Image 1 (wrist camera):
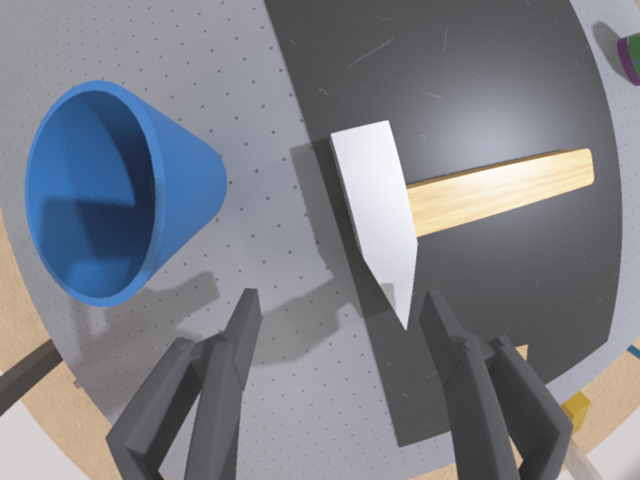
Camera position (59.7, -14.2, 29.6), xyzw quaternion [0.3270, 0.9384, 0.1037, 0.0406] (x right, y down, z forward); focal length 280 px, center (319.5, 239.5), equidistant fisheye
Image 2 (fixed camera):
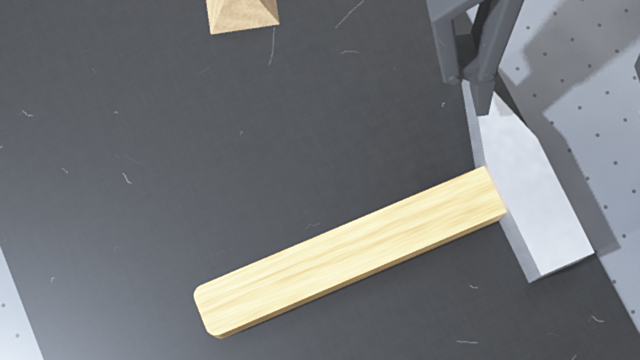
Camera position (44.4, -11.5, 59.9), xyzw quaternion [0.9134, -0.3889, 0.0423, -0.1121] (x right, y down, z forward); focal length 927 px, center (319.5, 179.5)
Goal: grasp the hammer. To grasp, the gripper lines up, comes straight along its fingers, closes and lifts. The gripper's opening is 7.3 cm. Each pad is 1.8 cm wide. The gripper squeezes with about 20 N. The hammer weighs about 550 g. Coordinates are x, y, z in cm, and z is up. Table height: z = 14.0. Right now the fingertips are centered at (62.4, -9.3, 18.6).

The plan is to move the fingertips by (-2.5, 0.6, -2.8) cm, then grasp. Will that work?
Yes
